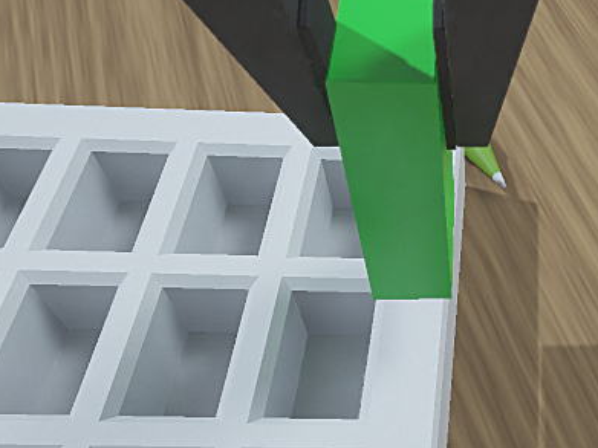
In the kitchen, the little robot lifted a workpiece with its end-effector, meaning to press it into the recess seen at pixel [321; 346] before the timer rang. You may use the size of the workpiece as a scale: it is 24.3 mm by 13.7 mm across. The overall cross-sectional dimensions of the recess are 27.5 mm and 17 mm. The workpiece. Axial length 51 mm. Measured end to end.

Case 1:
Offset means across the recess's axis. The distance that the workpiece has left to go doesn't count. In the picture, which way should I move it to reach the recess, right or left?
left
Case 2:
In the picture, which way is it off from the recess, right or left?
right
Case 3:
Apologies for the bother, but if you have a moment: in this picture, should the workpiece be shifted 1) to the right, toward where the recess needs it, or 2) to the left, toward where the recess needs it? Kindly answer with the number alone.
2
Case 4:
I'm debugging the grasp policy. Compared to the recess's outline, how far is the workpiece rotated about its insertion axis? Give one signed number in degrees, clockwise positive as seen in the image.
-2°
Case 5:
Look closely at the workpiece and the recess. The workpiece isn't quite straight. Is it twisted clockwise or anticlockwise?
anticlockwise
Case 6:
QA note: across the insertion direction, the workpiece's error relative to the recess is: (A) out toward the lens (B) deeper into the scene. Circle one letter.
B
